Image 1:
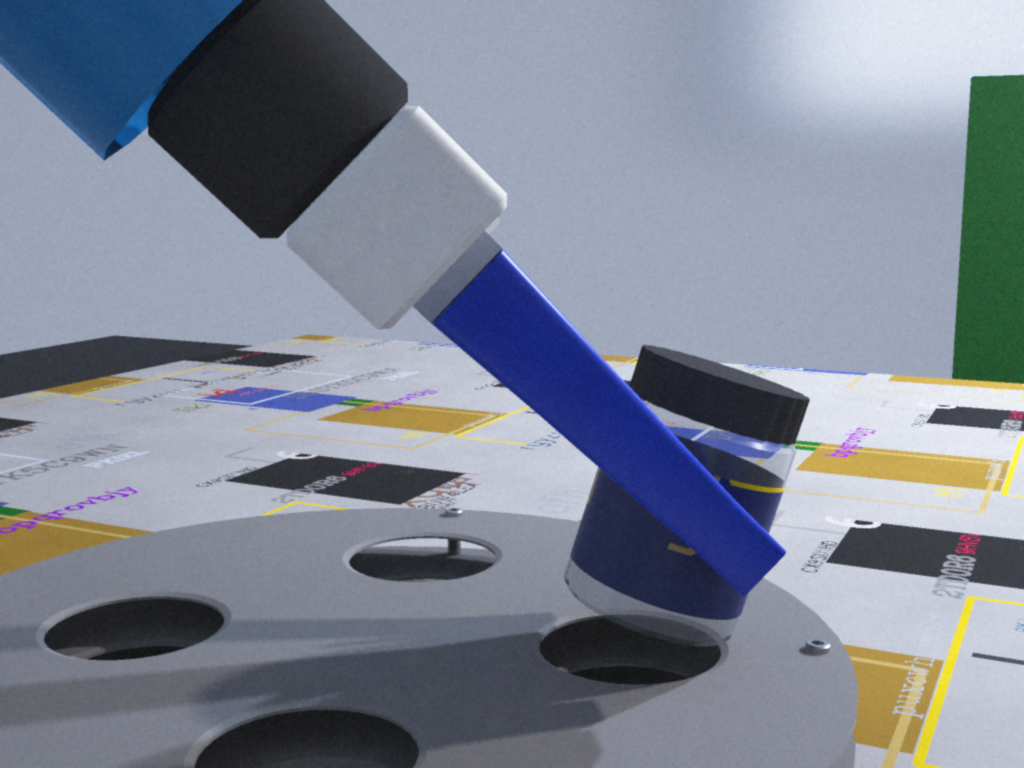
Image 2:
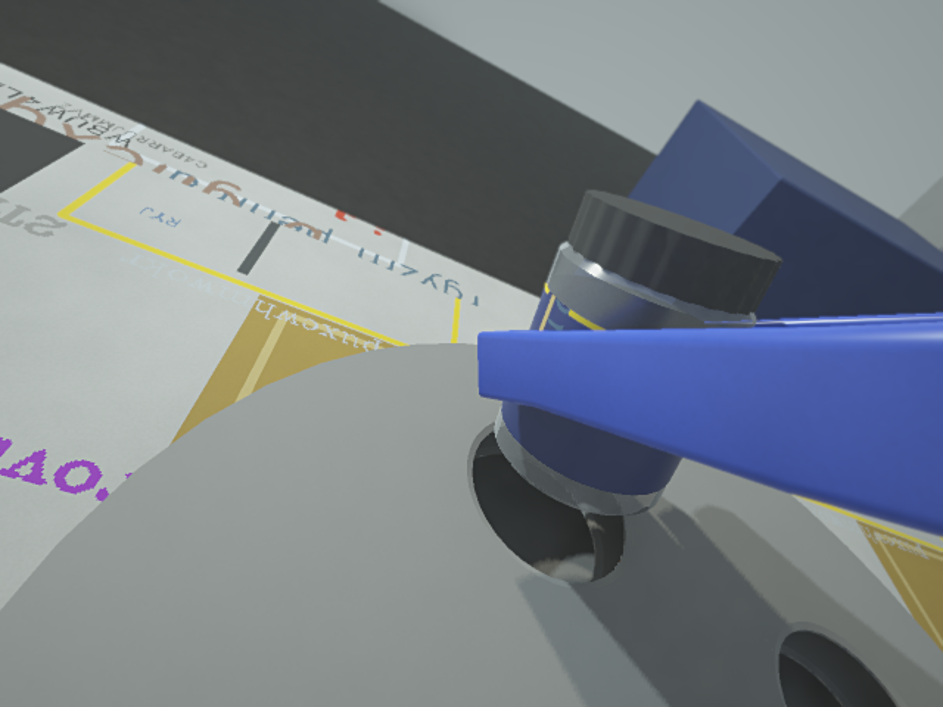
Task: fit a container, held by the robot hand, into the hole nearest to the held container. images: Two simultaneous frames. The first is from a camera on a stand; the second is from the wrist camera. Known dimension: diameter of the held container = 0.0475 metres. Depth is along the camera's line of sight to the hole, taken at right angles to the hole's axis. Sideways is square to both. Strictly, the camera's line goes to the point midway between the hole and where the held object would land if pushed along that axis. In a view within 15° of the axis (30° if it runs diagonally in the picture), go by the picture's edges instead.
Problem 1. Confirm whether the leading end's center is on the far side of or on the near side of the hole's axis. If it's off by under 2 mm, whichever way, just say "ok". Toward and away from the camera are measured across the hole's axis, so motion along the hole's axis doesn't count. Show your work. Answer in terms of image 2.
Image 2: leading end at (574, 458), hole at (553, 493)
Image 1: leading end at (646, 609), hole at (629, 644)
Let g be the gap along the axis, d the offset away from image 2's camera, and s the offset to the right in image 2
s ≈ -2.3 mm
In image 2 it looks 11.0 mm out along the axis: 0.74 g + 0.67 d + 0.01 s = 11.0
In image 1 it looks 9.2 mm out along the axis: 0.93 g - 0.32 d - 0.2 s = 9.2
Solving: g = 10.9 mm, d = 4.4 mm
Answer: Far side
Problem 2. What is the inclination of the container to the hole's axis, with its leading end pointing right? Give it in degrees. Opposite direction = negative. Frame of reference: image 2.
16
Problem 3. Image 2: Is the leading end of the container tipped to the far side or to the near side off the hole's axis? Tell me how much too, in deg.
Near side, 6 degrees
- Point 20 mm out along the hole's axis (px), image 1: (630, 573)
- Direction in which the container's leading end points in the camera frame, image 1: [-0.29, 0.95, 0.14]
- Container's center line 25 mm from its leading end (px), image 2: (609, 380)
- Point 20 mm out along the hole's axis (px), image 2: (593, 451)
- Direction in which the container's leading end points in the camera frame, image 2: [-0.29, 0.87, 0.39]
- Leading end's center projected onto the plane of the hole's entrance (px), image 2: (554, 480)
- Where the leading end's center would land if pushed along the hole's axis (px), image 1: (645, 648)
